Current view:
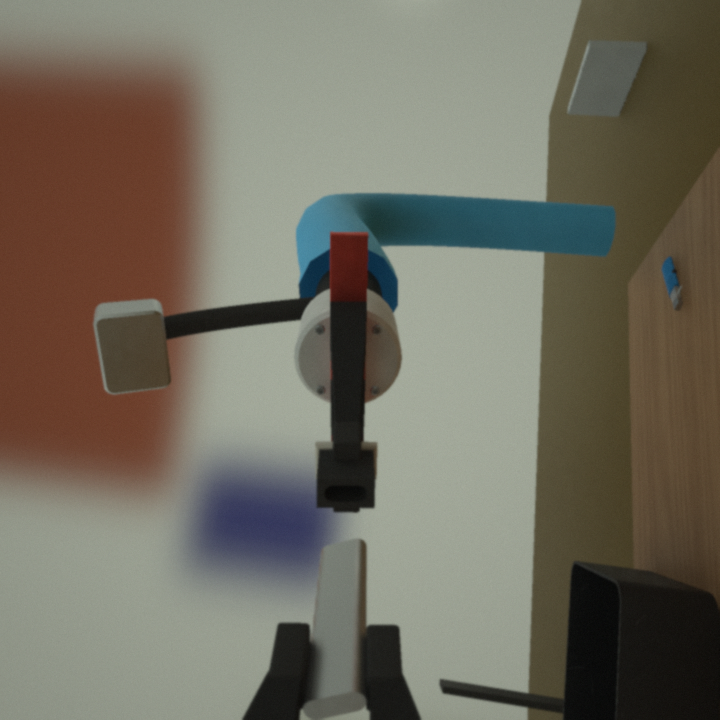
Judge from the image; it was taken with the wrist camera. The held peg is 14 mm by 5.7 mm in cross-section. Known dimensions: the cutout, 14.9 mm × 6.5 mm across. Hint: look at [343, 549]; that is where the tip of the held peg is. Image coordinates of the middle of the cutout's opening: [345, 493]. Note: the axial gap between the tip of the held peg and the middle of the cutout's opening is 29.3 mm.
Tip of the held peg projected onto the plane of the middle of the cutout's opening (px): [344, 493]

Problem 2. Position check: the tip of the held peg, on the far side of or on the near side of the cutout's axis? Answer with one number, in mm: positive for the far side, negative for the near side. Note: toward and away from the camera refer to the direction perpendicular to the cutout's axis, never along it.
0.0

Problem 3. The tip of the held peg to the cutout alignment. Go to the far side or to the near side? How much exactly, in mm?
0.0 mm

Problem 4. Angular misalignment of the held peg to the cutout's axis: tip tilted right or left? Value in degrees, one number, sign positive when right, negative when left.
+2

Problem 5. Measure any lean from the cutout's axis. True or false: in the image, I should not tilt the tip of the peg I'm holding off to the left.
False

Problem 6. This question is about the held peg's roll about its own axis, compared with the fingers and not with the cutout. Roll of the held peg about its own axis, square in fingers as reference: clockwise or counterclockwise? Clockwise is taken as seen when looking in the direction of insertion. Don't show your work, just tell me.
Counterclockwise

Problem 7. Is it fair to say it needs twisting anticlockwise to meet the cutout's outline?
No

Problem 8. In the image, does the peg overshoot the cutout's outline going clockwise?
No.
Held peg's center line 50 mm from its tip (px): [335, 691]

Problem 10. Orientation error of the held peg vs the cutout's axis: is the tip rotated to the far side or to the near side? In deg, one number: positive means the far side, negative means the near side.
+2

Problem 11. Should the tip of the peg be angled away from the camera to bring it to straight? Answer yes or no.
no
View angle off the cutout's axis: 34°
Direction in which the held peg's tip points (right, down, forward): [0.01, -0.34, 0.94]

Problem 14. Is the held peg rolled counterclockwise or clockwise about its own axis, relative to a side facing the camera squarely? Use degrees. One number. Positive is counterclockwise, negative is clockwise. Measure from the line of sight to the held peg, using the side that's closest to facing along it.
+20
